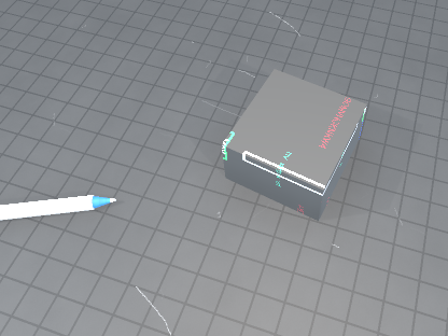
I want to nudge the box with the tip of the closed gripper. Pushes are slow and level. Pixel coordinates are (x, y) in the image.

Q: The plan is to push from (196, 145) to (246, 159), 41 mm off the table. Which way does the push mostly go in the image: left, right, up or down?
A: right

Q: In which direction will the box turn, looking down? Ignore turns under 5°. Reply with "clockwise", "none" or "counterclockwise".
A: counterclockwise
